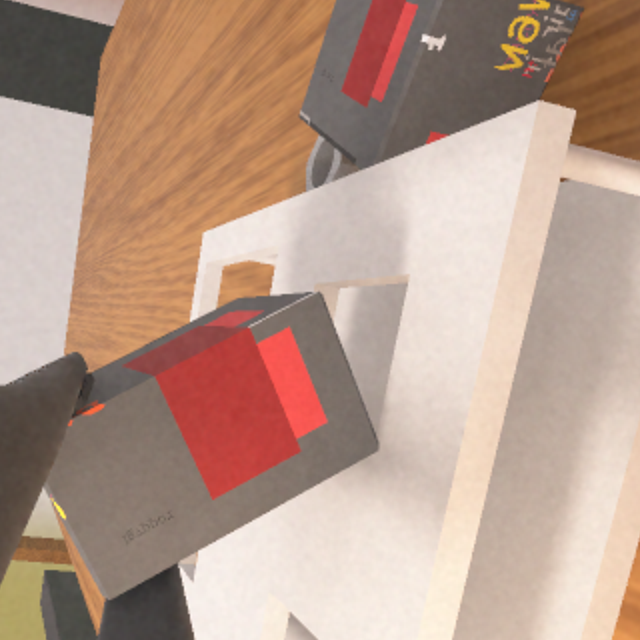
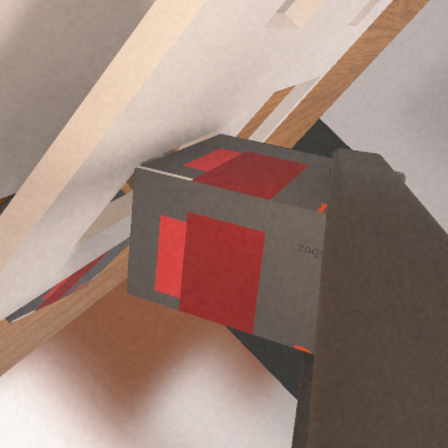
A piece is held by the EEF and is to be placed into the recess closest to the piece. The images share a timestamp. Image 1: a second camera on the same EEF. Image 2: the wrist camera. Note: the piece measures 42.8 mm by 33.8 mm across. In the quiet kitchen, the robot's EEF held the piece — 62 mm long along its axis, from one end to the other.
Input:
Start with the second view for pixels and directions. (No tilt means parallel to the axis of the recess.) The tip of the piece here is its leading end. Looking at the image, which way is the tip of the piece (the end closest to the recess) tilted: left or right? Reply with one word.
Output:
left

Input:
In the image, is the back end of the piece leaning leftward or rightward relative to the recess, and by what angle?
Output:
Rightward, 26°

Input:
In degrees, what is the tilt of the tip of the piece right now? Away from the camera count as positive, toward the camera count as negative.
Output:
+23°

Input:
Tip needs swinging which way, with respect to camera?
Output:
Toward the camera.

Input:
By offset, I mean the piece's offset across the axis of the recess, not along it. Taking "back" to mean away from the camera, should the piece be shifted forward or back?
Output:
back

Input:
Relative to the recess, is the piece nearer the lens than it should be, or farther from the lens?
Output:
Nearer

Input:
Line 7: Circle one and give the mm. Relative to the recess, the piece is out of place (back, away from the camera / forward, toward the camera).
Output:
Forward, toward the camera, 4 mm
